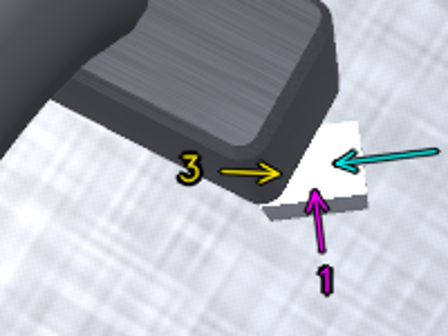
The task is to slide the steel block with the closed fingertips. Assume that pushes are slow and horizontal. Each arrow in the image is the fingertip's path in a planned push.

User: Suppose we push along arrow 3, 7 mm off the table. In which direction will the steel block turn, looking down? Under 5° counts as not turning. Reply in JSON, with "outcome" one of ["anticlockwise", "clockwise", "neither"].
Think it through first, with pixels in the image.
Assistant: The push goes from (221, 171) to (278, 173).
In the image, it goes mostly right.
The center of mass is at (312, 173). Projected to the push's height, it's at (313, 177).
The push's line passes through the center of mass.
Pushing right, through the center of mass, slides it with almost no turn.
Answer: {"outcome": "neither"}
